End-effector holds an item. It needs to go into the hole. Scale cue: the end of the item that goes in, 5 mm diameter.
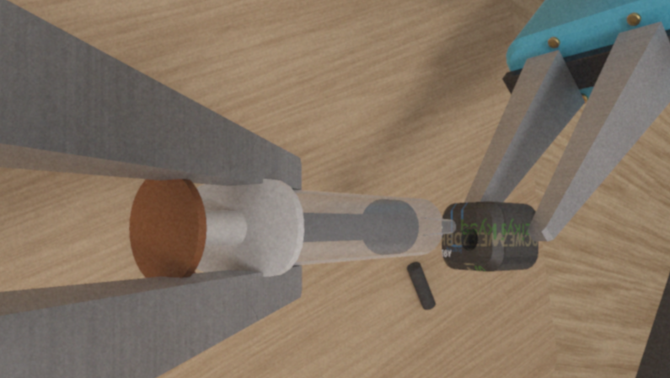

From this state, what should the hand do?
Tilt the item's rear end 16° to the far side, pivoting on its leading end. Move the item 3.6 mm toward the bottom of the picture and 1.4 mm to the far side. Then guide it straight in.
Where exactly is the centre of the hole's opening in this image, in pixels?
(468, 238)
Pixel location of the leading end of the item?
(449, 226)
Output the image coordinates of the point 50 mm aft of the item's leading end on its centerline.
(343, 227)
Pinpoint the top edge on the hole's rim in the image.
(468, 226)
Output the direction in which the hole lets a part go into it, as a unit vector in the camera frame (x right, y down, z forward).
[0.78, 0.03, 0.63]
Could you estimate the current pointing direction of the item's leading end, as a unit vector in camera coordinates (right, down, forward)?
[0.58, 0.01, 0.82]
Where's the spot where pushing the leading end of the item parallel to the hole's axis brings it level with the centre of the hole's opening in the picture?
(472, 226)
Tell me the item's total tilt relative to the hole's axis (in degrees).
16°
